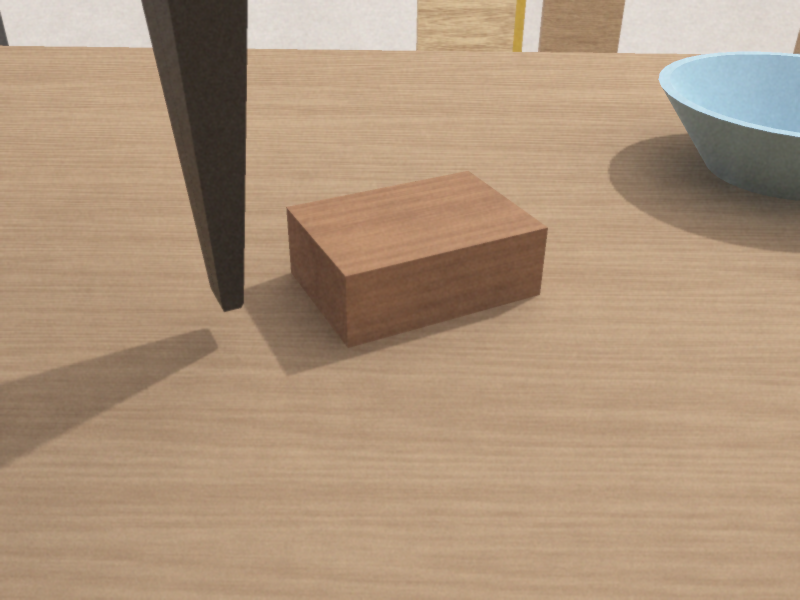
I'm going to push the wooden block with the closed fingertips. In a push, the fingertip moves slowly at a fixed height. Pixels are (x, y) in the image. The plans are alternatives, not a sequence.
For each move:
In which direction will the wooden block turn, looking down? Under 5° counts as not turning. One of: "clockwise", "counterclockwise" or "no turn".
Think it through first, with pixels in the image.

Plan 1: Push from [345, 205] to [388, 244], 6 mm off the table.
Center of mass: [413, 251]
Looking along the push, its line passes 1 mm right of the center of mass.
That leaves almost no lever to turn it.
Answer: no turn

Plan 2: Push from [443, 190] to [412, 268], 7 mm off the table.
Center of mass: [413, 251]
The line of the push goes through the center of mass.
The fingertip meets that side 39° from head-on, so it slides along it, and the force ends up left of the center of mass.
That turns it clockwise.
Answer: clockwise

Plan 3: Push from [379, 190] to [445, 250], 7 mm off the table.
Center of mass: [413, 251]
Looking along the push, its line passes 10 mm left of the center of mass.
Pushing on the left turns it clockwise.
Answer: clockwise

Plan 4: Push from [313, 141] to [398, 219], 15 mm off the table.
Center of mass: [413, 251]
The line of the push goes through the center of mass.
That leaves almost no lever to turn it.
Answer: no turn

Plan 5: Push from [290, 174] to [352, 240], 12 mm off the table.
Center of mass: [413, 251]
Looking along the push, its line passes 13 mm right of the center of mass.
Pushing on the right turns it counterclockwise.
Answer: counterclockwise

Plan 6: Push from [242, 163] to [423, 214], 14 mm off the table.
Center of mass: [413, 251]
Looking along the push, its line passes 11 mm left of the center of mass.
Pushing on the left turns it clockwise.
Answer: clockwise

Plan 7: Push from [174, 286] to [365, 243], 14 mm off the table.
Center of mass: [413, 251]
Looking along the push, its line passes 1 mm left of the center of mass.
That leaves almost no lever to turn it.
Answer: no turn

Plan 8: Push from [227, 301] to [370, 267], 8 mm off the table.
Center of mass: [413, 251]
The line of the push goes through the center of mass.
That leaves almost no lever to turn it.
Answer: no turn
